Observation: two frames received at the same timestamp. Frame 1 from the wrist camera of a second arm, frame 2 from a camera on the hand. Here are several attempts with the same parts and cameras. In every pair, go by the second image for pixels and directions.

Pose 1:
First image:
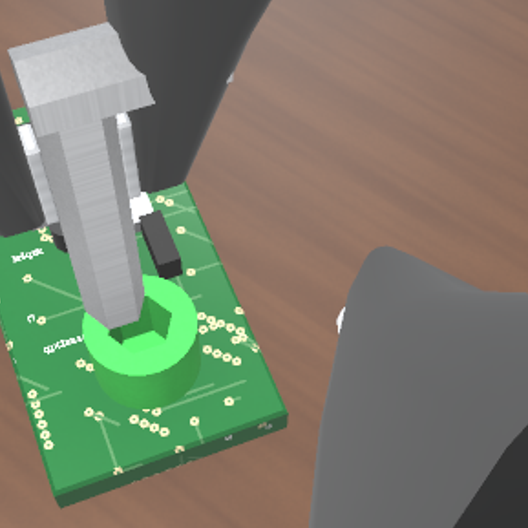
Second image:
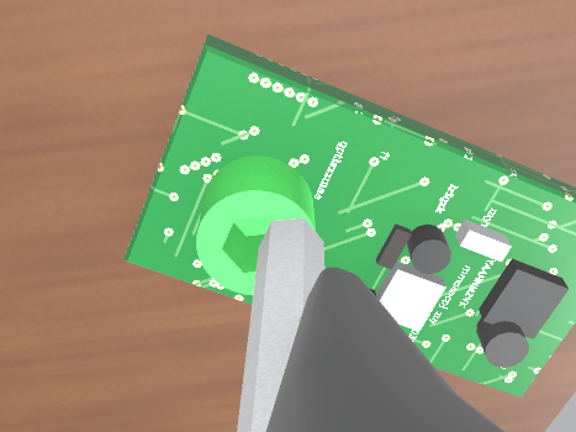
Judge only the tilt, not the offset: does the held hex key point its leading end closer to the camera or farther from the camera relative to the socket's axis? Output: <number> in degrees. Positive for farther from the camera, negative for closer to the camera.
0.7

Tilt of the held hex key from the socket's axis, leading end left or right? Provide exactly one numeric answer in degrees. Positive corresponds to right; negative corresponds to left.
2.2

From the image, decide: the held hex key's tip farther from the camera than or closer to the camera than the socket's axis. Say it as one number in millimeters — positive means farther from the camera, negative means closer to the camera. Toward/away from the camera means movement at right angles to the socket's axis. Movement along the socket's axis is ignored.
-0.5

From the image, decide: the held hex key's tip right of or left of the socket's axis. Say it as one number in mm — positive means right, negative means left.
4.9
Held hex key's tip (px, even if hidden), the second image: (291, 242)

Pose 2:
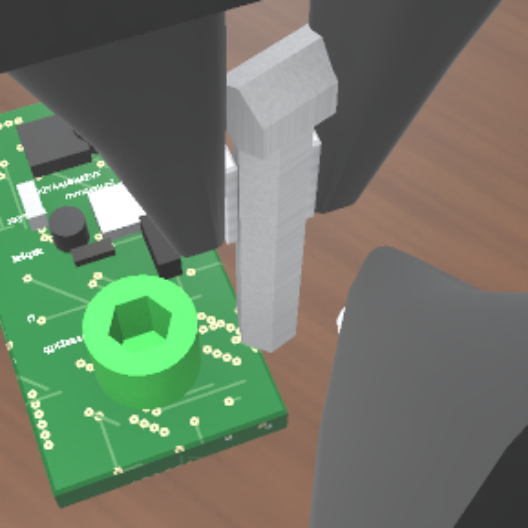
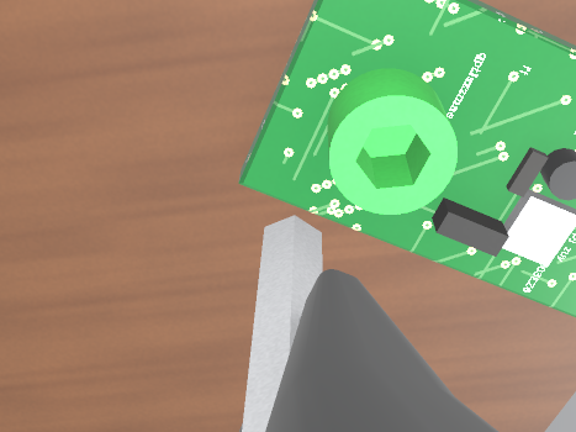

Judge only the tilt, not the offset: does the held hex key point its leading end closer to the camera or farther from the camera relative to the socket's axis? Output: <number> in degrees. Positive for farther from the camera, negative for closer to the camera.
0.2

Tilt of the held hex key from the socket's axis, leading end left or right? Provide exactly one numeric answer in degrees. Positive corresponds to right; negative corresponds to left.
-0.1

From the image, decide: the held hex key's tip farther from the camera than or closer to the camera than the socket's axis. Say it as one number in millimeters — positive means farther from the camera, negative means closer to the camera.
11.5

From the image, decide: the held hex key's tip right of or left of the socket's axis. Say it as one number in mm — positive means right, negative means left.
-14.6
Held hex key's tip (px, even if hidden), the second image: (291, 242)
